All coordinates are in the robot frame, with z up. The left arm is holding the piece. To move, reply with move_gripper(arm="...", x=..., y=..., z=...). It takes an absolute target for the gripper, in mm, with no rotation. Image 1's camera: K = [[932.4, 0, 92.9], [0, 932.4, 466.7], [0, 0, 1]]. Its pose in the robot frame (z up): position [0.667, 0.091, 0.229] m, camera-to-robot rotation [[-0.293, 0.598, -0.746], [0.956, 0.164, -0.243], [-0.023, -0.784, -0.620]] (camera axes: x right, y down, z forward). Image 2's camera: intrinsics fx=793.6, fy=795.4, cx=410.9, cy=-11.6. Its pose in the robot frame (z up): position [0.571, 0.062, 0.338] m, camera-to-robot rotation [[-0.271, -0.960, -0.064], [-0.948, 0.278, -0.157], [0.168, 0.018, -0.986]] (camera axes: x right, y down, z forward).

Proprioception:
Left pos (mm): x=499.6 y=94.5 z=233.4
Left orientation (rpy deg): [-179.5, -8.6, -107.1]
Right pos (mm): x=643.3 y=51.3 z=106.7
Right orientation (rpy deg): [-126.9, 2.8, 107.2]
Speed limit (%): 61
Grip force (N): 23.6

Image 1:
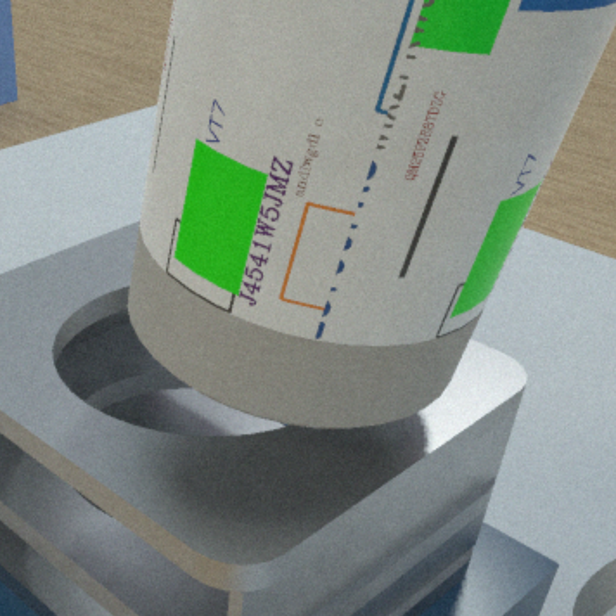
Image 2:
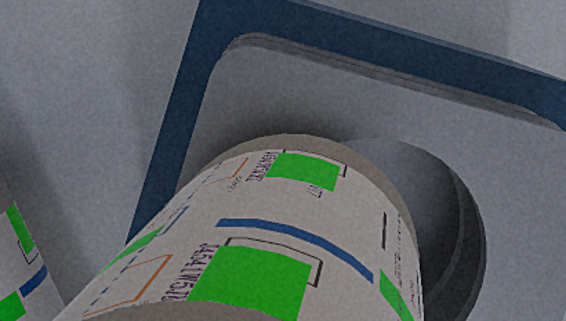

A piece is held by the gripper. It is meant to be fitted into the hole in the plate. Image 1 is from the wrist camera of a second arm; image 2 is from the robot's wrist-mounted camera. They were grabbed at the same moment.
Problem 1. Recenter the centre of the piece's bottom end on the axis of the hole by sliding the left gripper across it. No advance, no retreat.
move_gripper(arm="left", x=487.4, y=75.5, z=233.4)
